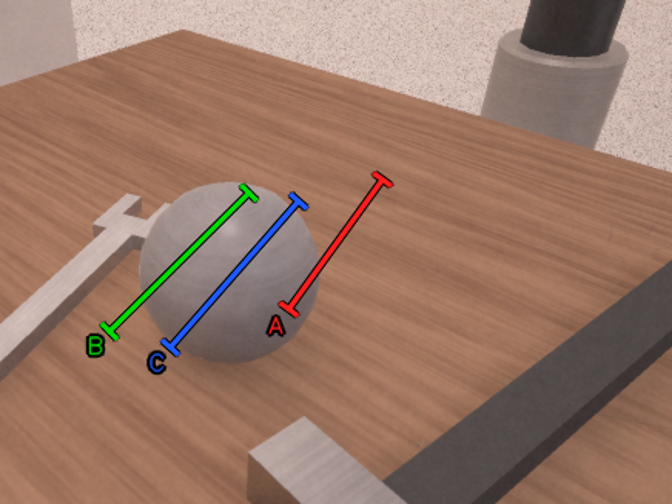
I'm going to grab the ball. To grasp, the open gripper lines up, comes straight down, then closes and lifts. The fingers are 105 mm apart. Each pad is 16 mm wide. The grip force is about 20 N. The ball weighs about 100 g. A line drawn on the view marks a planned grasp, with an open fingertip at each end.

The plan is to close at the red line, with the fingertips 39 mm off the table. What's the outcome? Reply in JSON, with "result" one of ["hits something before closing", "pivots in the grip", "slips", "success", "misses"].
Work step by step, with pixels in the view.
Open fingertips: (288, 309) and (382, 179)
Way in: a finger hits the ball at (270, 267).
Answer: {"result": "hits something before closing"}
